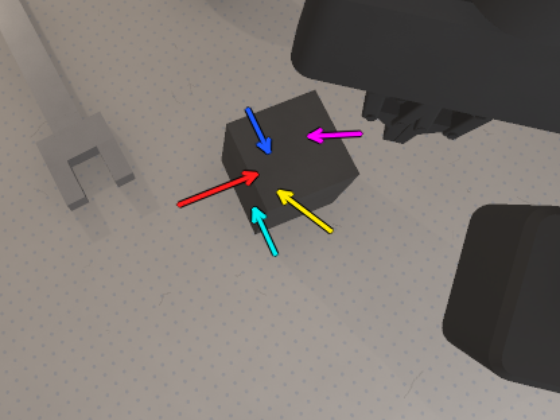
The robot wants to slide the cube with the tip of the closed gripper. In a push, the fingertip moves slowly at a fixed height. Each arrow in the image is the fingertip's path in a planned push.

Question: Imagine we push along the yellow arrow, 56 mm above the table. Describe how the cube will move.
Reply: It slides, and turns clockwise by about 25° (seen from above).
